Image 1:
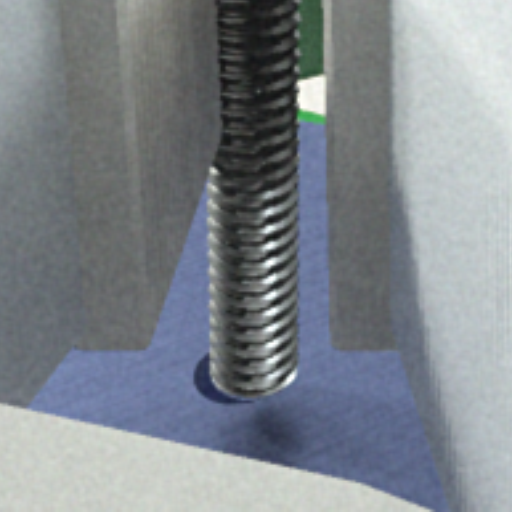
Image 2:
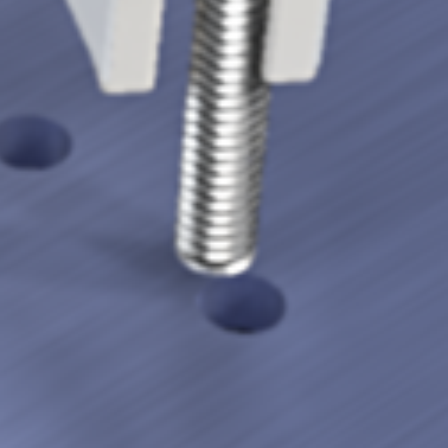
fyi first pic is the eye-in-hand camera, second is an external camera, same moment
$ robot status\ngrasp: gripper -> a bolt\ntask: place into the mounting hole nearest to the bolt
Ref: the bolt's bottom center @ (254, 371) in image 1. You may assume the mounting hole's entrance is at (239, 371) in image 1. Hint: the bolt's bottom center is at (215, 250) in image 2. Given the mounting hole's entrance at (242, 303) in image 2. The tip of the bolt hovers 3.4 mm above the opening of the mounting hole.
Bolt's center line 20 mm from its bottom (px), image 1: (253, 170)
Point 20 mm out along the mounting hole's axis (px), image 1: (233, 180)
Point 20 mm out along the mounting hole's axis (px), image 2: (260, 145)
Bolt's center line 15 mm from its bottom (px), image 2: (225, 131)
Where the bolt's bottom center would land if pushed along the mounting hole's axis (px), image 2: (212, 276)
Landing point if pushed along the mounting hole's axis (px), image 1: (255, 404)
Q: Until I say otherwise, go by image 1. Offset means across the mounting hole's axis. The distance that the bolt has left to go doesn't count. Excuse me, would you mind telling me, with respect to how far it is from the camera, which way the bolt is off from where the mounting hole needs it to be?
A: Too near the camera
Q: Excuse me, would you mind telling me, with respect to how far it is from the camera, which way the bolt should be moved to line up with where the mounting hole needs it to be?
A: Farther from the camera
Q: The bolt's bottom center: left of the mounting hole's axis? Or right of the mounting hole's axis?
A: Right
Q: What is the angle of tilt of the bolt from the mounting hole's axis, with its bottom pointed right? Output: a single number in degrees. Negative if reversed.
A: -1
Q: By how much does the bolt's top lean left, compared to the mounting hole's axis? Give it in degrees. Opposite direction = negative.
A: -1
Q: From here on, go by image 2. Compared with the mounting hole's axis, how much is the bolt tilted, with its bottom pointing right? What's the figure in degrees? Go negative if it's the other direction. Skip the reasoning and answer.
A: 1
